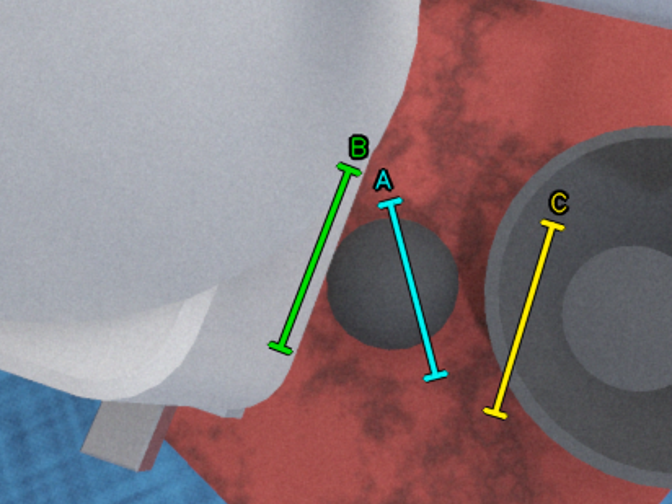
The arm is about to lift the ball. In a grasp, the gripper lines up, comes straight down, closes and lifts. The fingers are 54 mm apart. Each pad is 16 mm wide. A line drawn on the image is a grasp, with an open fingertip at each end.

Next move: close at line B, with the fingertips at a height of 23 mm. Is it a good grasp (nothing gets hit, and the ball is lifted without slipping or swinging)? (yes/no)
no
